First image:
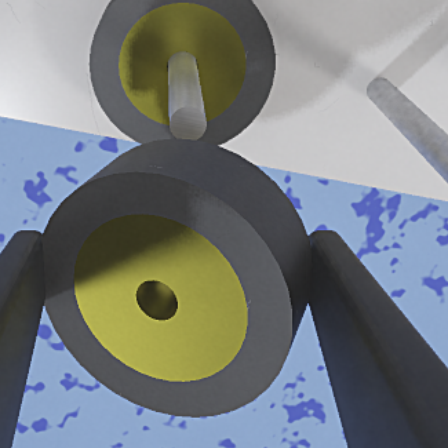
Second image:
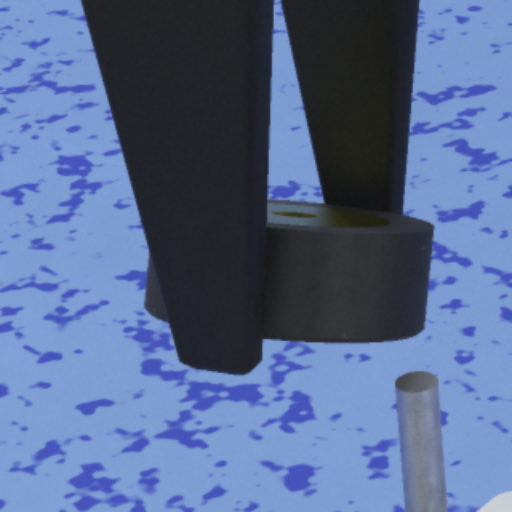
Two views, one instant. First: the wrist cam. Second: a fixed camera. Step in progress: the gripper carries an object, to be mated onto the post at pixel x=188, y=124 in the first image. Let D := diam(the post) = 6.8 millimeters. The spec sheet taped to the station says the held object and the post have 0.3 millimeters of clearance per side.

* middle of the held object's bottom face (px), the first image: (192, 252)
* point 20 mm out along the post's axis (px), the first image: (192, 165)
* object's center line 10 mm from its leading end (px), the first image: (172, 279)
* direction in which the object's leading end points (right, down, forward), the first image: [0.37, -0.31, 0.87]
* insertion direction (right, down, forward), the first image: [0.00, -0.34, 0.94]
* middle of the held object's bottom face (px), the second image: (285, 320)
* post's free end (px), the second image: (416, 381)
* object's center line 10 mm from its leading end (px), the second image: (291, 258)
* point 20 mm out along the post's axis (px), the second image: (407, 269)
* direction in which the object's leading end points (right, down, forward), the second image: [-0.10, 0.99, 0.02]
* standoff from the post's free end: 8.2 mm
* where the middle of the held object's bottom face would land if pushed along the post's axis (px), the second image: (289, 365)
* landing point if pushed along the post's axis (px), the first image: (191, 231)
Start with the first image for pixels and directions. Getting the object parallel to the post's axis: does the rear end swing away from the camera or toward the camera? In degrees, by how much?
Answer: 2° away
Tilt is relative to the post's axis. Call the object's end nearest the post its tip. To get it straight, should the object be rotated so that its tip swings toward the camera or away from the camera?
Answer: Toward the camera
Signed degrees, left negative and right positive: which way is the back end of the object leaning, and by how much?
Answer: -22°
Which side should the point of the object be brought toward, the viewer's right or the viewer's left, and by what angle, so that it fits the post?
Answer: The viewer's left, 22°
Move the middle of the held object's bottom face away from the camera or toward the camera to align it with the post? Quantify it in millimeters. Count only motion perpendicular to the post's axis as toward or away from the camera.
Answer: 21.9 mm toward
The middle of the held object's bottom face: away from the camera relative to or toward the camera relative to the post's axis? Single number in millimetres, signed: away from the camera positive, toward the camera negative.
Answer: 21.9
